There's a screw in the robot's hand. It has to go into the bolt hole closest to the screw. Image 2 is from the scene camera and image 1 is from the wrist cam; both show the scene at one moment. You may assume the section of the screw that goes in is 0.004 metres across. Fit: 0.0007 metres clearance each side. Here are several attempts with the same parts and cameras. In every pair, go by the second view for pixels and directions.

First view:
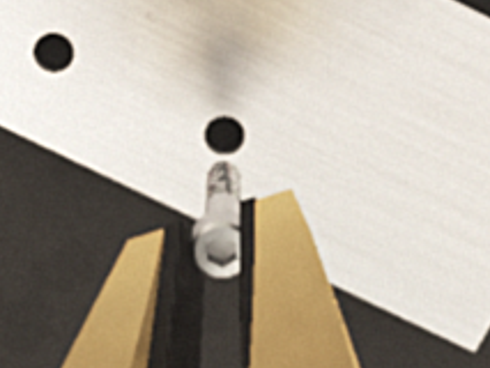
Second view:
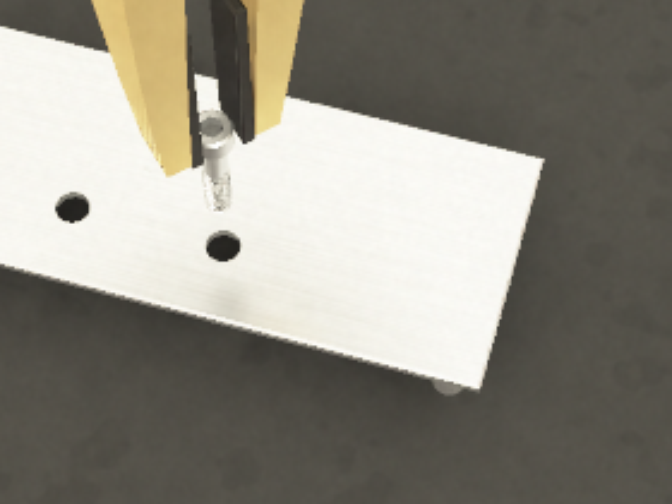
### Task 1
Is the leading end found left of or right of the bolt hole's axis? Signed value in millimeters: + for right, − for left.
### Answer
0.0

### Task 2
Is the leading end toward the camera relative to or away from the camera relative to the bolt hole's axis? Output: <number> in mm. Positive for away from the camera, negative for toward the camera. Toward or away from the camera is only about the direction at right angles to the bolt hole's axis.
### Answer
0.0

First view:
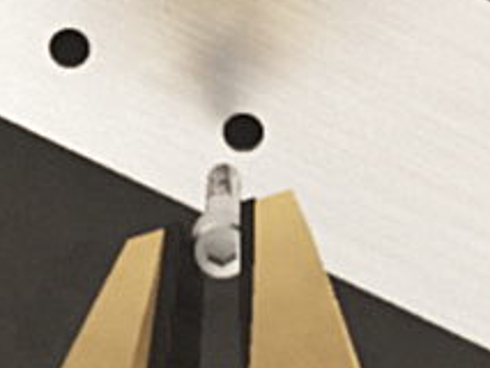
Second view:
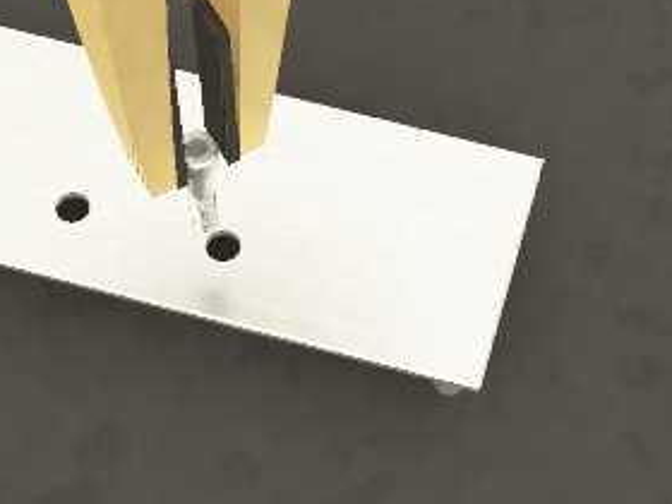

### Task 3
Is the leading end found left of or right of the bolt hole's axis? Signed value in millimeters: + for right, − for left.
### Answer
-2.3

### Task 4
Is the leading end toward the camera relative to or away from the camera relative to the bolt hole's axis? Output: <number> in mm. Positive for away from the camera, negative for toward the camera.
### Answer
-1.8
